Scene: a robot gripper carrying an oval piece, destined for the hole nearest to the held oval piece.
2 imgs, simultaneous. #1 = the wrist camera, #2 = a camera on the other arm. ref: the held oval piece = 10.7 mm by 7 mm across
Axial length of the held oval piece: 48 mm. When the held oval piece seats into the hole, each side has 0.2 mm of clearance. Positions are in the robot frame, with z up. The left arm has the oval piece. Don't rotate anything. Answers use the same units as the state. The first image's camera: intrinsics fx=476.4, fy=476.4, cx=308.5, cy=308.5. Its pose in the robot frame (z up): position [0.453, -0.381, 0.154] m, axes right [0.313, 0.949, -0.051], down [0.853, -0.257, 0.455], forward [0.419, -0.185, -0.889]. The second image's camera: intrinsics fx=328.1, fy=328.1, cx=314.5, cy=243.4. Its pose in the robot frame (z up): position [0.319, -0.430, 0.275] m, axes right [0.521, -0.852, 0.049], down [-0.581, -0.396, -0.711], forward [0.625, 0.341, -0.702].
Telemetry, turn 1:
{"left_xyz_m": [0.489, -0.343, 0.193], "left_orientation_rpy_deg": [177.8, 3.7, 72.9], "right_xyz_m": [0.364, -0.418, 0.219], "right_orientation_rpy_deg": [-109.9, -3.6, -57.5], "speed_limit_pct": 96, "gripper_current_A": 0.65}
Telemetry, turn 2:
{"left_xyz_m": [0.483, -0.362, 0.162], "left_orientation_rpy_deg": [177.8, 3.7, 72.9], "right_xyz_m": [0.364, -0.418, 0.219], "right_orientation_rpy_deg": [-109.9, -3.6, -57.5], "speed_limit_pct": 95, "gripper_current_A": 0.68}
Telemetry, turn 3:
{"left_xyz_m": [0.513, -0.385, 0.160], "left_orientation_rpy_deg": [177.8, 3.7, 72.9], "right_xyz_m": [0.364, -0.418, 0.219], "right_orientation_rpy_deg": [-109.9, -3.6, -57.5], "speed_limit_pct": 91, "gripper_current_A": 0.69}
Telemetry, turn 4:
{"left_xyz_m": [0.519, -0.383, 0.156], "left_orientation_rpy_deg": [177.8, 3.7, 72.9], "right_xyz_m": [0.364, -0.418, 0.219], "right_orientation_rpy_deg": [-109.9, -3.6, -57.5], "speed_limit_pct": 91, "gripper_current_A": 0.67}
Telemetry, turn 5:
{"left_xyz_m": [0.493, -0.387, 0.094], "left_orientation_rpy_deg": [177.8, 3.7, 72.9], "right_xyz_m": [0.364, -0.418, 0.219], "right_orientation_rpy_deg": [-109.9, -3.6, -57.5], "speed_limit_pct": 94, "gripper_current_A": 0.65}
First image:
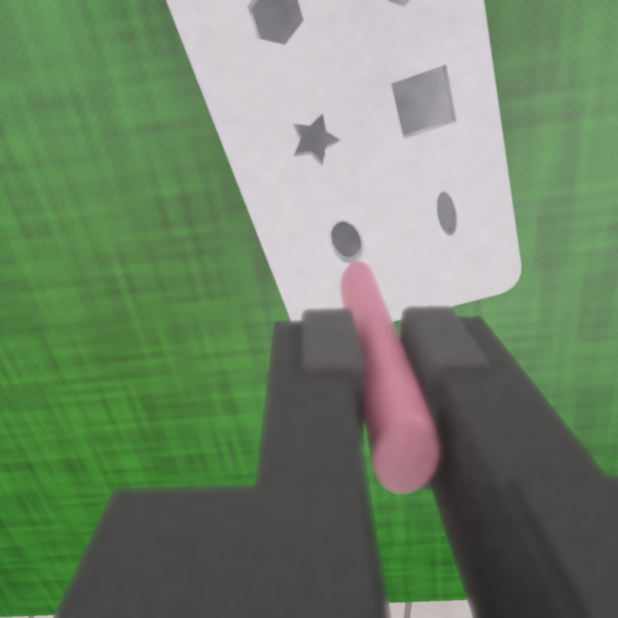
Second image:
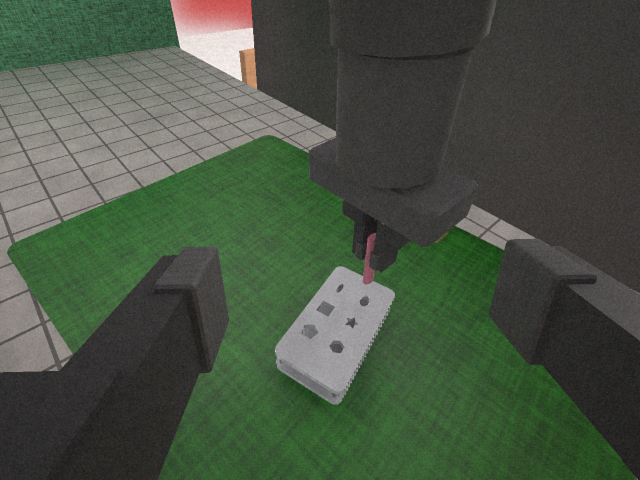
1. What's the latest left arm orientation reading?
[177.8, 3.7, 72.9]

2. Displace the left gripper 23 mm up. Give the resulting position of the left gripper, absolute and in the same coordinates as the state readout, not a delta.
[0.493, -0.387, 0.117]
